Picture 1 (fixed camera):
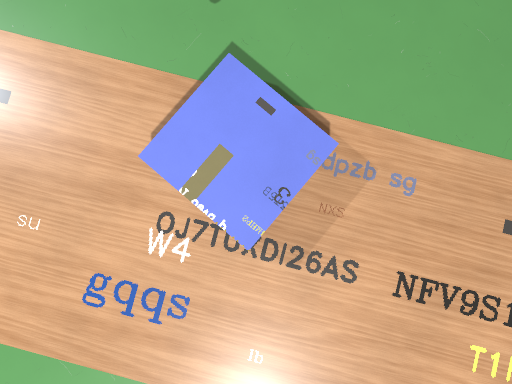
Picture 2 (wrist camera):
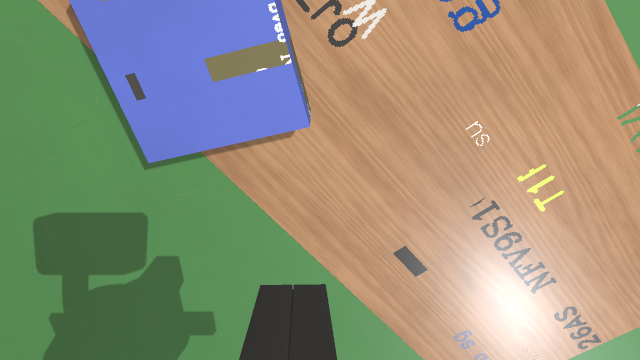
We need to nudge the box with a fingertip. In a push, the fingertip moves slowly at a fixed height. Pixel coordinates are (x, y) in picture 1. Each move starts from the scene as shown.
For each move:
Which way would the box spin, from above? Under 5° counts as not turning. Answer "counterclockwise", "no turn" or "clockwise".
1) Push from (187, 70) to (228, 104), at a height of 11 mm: clockwise
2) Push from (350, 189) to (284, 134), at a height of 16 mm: counterclockwise
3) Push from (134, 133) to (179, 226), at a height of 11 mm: counterclockwise
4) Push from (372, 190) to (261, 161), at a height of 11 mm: no turn
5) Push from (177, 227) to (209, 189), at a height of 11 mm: no turn
